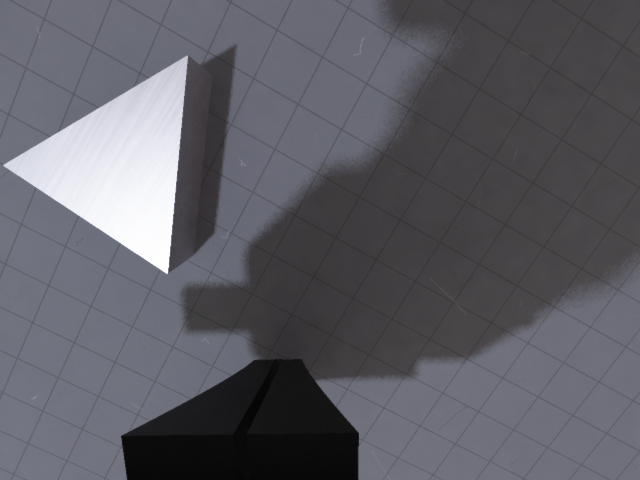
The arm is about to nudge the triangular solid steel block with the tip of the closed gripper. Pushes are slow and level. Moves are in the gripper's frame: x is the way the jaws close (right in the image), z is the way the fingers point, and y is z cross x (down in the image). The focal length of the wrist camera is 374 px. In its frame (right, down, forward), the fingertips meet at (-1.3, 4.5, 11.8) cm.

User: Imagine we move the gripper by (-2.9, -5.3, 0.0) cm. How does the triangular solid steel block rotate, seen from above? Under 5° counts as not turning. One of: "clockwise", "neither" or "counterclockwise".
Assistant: clockwise

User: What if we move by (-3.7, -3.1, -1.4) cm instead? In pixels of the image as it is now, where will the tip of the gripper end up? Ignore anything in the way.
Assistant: (128, 306)

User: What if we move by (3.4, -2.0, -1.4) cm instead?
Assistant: (398, 342)

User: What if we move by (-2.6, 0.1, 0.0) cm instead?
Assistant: (196, 385)
